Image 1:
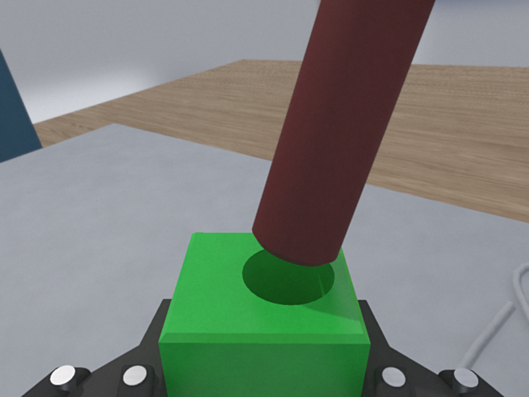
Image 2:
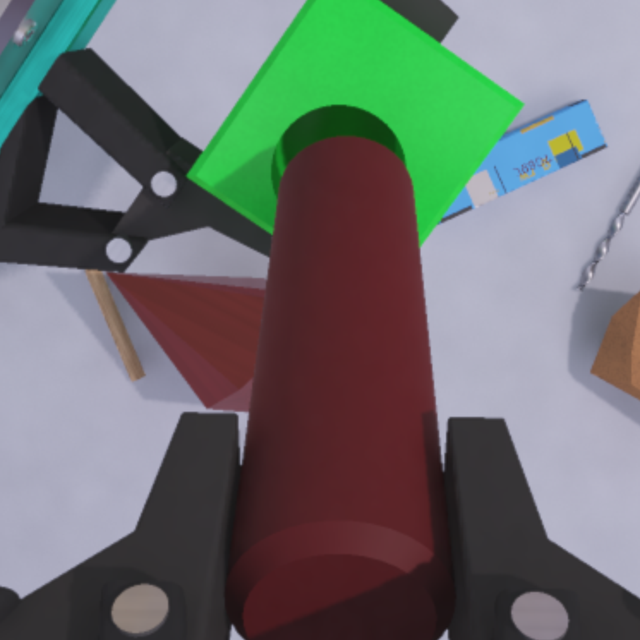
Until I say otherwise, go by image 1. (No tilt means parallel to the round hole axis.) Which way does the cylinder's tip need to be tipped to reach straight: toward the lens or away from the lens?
Away from the lens, by 12°.
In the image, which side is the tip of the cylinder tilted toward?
Left
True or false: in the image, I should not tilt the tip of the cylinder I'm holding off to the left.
True
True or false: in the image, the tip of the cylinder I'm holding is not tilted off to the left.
False
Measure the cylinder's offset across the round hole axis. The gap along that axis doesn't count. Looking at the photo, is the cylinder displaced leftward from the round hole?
No
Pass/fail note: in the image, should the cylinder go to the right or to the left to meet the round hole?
To the left
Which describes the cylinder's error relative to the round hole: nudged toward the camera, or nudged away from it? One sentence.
It's nudged away from the camera.
